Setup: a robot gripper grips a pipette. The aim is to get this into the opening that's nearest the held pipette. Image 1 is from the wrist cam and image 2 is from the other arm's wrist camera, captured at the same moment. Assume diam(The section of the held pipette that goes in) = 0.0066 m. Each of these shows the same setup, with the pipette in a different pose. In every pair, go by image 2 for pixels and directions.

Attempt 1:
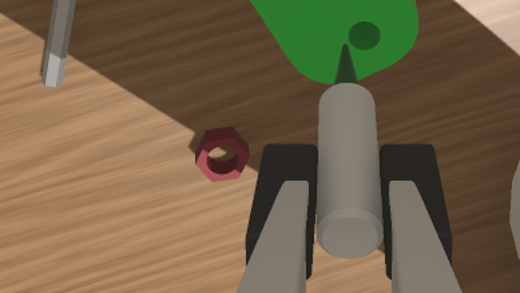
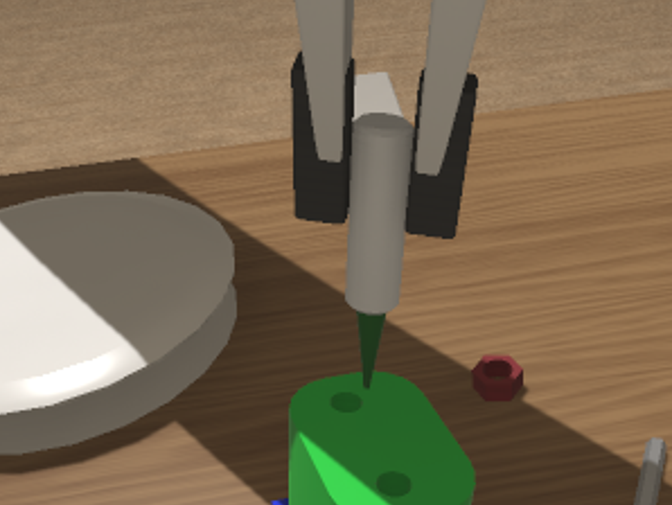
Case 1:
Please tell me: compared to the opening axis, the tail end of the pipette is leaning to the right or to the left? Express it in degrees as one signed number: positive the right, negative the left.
-1
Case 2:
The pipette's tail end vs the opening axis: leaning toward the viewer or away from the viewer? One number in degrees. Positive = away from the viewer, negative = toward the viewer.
2
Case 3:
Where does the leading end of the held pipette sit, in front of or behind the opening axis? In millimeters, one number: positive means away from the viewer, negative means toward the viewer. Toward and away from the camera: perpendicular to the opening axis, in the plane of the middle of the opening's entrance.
-0.4
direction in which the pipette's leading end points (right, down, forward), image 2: [-0.10, 0.79, 0.60]
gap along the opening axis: 4.9 mm

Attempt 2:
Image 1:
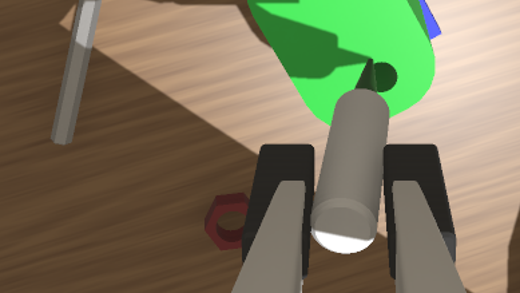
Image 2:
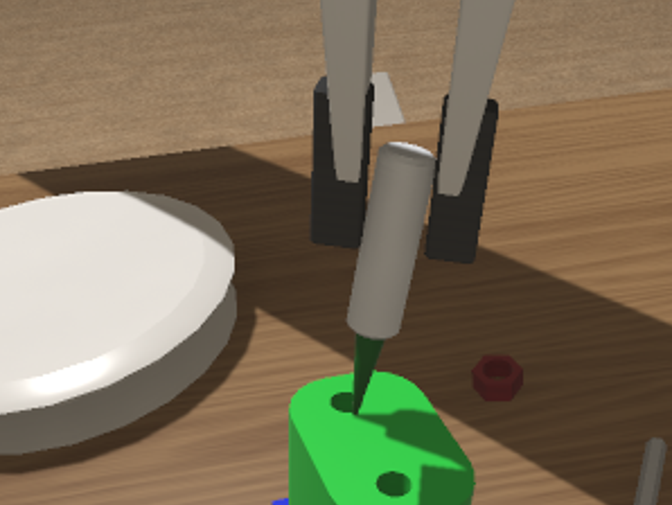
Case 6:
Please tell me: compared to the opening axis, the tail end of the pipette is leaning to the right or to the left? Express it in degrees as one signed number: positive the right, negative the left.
6
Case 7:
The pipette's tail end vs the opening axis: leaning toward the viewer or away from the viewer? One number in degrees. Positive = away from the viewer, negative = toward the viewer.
6
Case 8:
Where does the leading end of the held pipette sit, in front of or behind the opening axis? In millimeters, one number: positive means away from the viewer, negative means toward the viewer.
-4.2
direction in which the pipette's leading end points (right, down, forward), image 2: [-0.22, 0.82, 0.53]
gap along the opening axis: 0.6 mm

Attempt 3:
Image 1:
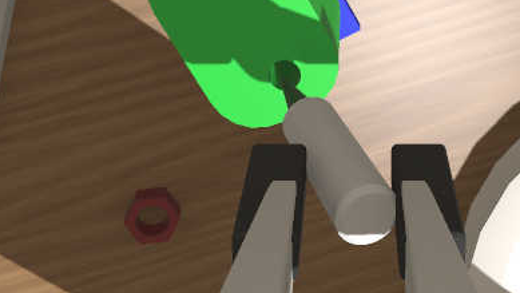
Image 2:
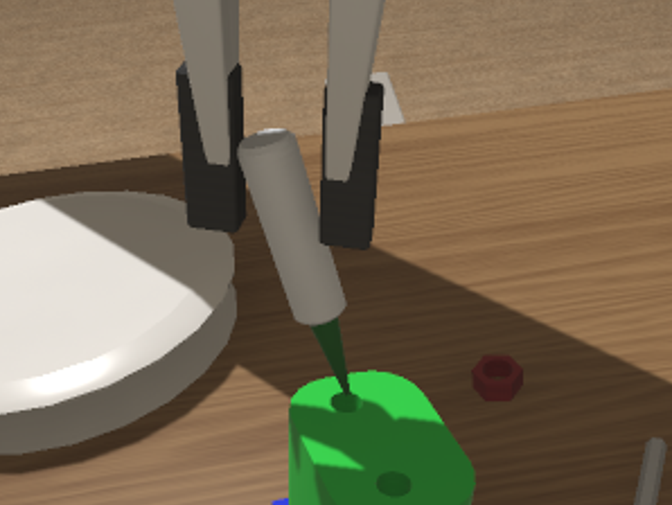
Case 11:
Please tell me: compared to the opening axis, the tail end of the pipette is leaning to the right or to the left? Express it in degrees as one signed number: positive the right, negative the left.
-18
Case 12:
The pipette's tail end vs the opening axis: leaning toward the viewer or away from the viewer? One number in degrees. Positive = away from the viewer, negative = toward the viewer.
2
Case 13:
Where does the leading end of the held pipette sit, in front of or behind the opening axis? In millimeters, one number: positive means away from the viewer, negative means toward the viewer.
0.0
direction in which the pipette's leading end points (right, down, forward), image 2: [0.19, 0.77, 0.61]
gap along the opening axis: 2.4 mm

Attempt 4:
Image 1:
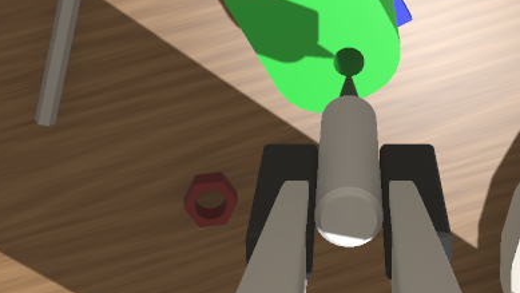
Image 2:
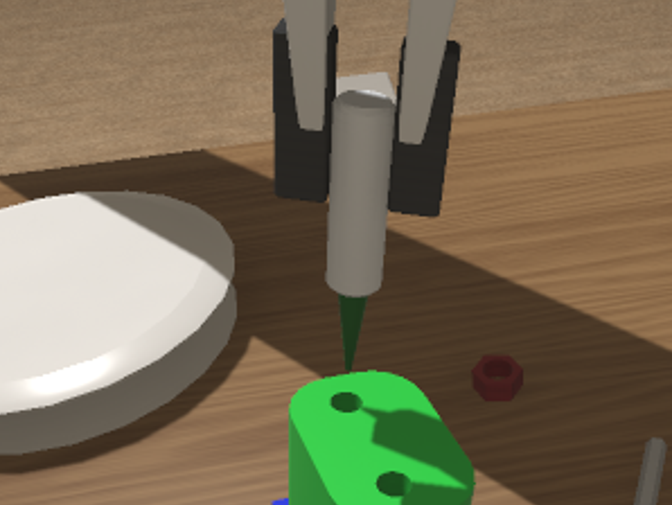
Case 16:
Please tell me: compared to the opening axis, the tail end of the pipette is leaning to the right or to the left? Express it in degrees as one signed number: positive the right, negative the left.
0
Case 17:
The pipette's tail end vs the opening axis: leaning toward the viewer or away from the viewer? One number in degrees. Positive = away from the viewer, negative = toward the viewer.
0
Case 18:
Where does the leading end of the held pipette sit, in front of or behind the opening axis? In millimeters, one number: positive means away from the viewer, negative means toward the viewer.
0.0
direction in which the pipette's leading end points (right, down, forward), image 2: [-0.12, 0.77, 0.63]
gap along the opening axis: 9.1 mm

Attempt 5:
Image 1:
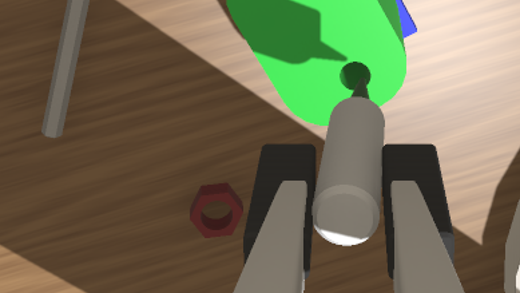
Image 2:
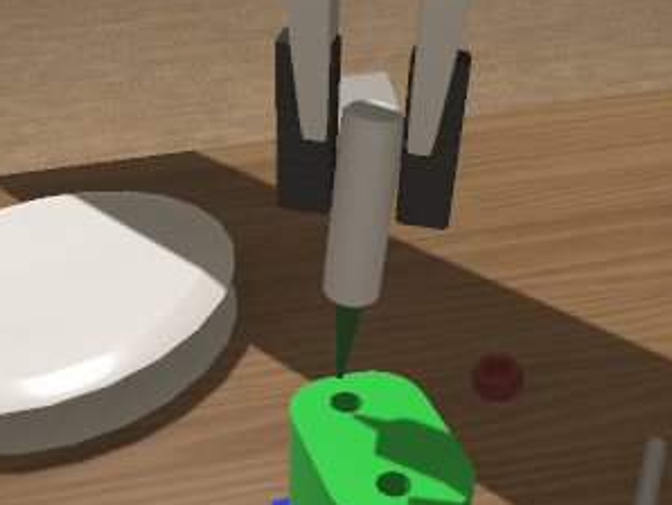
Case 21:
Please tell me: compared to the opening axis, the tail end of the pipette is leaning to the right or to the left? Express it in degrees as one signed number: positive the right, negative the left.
3
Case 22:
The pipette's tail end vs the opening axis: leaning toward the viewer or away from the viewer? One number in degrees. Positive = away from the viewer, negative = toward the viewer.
-2
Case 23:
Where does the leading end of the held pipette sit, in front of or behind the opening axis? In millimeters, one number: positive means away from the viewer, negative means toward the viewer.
-2.6
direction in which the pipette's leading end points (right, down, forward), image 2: [-0.18, 0.74, 0.64]
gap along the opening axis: 8.8 mm
